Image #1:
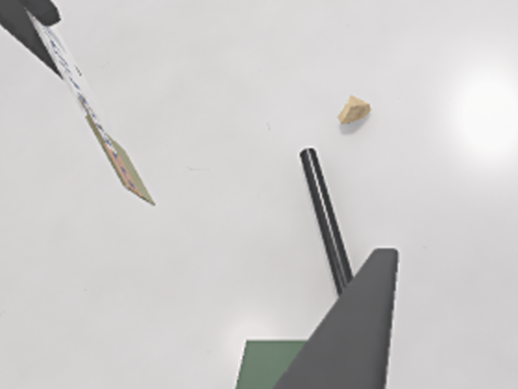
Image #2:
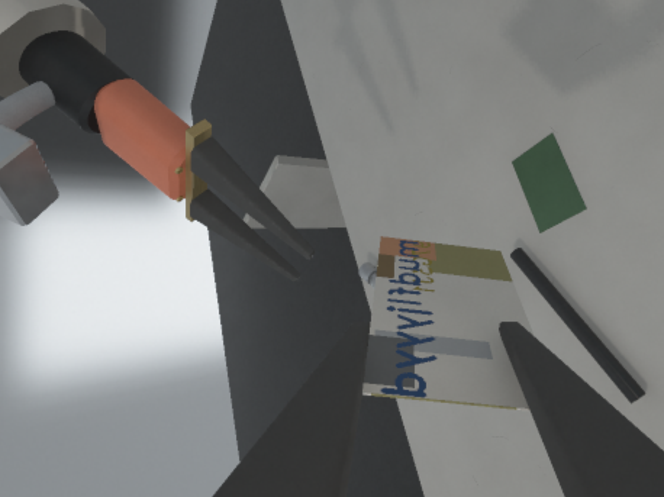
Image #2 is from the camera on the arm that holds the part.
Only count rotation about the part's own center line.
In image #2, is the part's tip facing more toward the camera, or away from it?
away
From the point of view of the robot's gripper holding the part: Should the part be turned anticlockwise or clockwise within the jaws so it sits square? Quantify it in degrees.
anticlockwise, 8 degrees
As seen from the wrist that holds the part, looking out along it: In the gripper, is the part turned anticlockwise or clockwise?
clockwise
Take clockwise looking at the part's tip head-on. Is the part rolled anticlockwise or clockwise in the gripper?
anticlockwise
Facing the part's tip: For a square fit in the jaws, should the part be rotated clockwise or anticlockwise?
clockwise
